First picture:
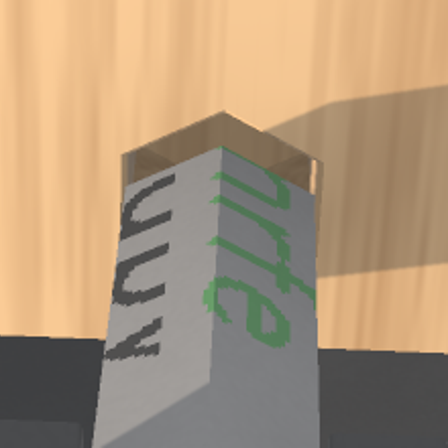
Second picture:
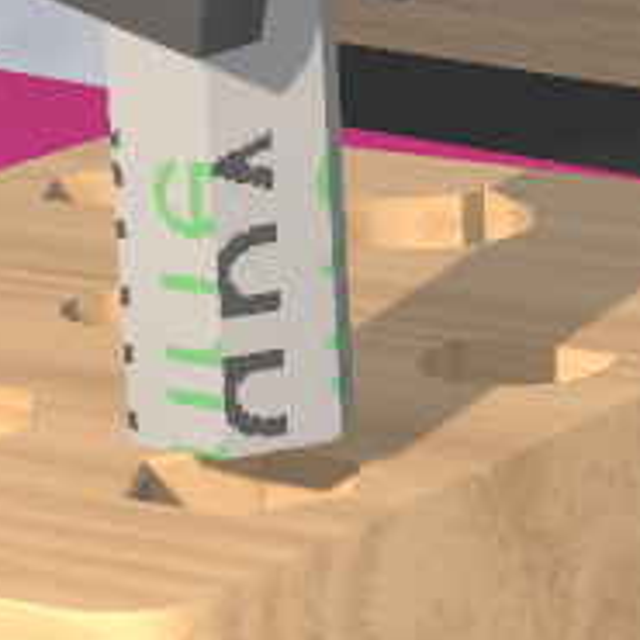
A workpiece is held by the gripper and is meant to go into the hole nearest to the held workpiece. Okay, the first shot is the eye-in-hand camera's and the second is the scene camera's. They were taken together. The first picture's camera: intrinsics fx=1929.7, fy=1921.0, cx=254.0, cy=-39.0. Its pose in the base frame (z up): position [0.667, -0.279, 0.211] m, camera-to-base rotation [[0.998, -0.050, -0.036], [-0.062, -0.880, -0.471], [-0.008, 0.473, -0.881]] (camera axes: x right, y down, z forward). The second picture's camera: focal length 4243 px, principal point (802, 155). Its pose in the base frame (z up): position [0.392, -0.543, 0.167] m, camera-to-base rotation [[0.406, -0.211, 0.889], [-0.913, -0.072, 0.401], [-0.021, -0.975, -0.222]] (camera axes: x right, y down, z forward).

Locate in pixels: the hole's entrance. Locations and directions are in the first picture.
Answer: (220, 206)
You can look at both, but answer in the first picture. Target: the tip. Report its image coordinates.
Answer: (218, 235)
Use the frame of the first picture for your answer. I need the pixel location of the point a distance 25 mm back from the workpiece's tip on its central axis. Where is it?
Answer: (207, 436)
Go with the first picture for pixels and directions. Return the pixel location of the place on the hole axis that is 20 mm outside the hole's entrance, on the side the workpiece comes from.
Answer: (214, 355)
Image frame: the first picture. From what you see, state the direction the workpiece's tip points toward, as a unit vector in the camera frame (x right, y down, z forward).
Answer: [0.01, -0.47, 0.88]
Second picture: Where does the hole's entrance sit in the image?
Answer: (247, 475)
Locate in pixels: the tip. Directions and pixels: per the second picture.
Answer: (243, 423)
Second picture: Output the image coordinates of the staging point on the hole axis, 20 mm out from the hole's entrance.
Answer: (234, 221)
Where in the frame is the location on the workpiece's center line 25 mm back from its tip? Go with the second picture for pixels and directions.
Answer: (225, 102)
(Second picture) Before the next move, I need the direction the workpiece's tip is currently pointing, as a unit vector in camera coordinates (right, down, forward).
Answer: [0.02, 0.97, 0.23]
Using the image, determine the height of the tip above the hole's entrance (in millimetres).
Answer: 4.2 mm
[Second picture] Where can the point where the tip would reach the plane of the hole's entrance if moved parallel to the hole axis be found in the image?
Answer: (246, 476)
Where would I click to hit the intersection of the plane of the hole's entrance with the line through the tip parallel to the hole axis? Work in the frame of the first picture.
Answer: (219, 206)
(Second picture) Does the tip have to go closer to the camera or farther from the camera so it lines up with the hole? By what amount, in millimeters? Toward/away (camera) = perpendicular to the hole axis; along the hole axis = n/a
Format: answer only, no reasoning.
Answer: farther, 0.1 mm
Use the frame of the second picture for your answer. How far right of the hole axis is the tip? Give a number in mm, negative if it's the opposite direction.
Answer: -0.1
